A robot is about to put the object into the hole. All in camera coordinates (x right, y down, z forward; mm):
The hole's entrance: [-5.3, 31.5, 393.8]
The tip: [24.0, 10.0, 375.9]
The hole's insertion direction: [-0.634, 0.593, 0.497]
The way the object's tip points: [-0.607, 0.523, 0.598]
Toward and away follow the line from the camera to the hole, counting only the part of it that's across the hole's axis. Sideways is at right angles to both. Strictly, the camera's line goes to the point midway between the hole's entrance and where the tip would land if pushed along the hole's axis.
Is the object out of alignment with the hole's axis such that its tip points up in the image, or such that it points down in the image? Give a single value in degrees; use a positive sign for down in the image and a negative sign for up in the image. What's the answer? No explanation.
-2
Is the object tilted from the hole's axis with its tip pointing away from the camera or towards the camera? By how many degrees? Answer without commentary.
Away, 7°
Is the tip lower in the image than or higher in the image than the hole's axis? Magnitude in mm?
Lower, 4.1 mm
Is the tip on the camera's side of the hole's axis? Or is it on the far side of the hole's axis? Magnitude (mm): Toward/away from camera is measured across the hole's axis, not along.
Far side, 2.7 mm
